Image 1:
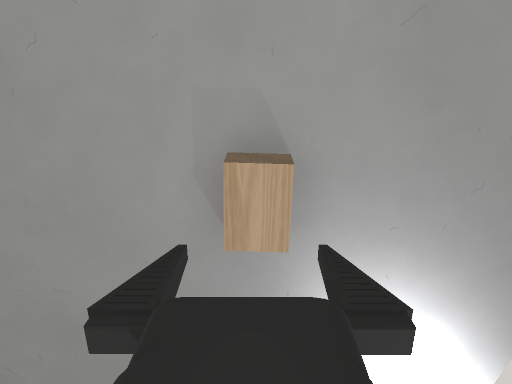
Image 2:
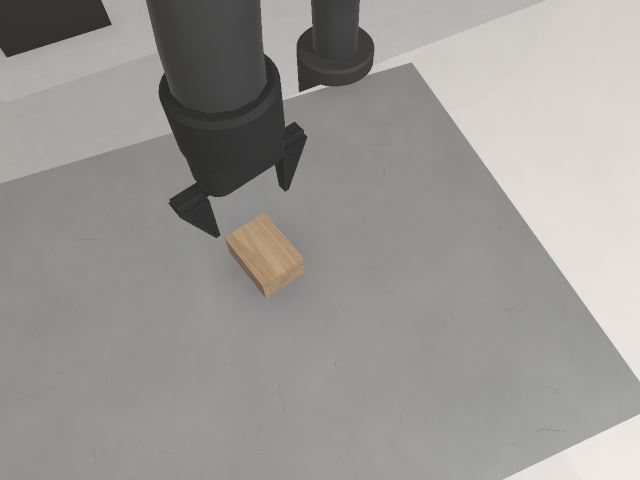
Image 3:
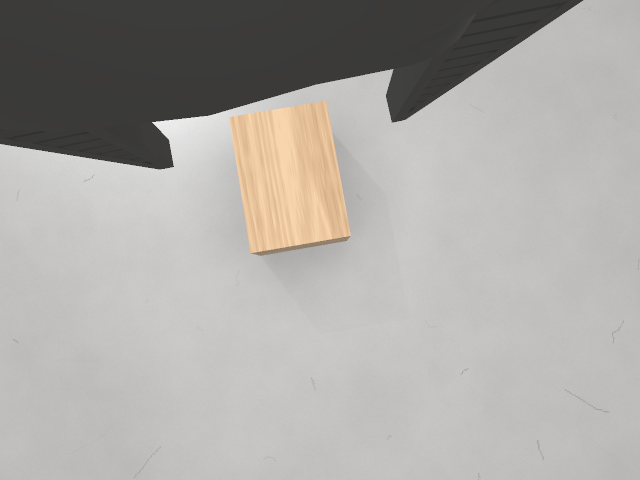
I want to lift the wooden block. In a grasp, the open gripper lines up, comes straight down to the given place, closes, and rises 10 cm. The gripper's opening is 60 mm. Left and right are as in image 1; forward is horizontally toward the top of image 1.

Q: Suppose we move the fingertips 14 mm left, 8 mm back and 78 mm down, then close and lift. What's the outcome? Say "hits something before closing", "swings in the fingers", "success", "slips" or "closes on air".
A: hits something before closing

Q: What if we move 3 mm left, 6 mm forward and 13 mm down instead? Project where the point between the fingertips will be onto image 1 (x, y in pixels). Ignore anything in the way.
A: (247, 227)

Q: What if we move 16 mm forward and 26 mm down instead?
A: (253, 199)

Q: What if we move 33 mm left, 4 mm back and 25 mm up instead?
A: (168, 290)

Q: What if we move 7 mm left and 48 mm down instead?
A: (242, 211)
